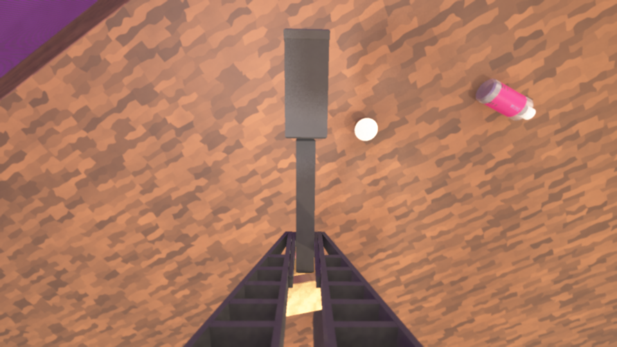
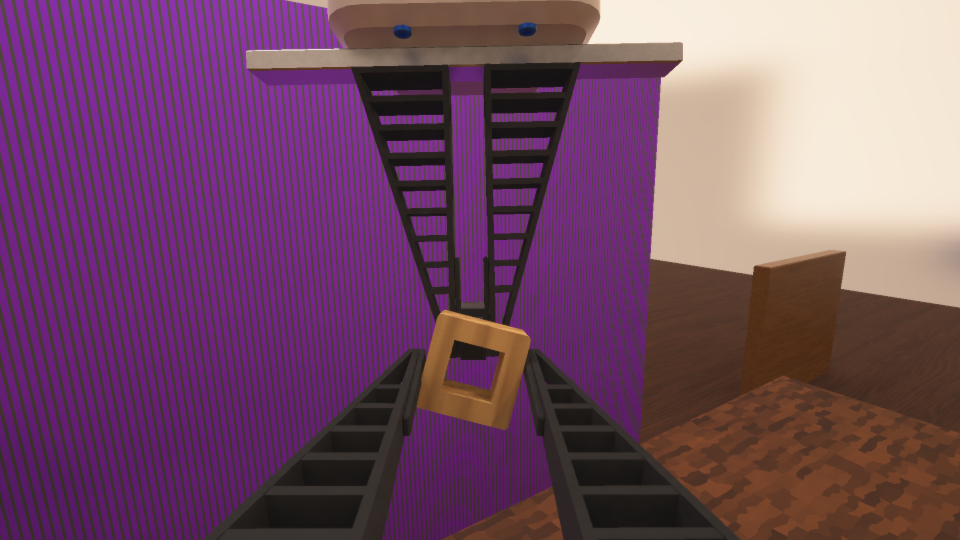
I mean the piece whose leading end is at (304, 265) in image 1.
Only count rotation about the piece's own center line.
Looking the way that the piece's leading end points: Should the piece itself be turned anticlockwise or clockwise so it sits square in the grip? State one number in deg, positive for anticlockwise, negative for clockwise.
14

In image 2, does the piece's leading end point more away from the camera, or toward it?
away
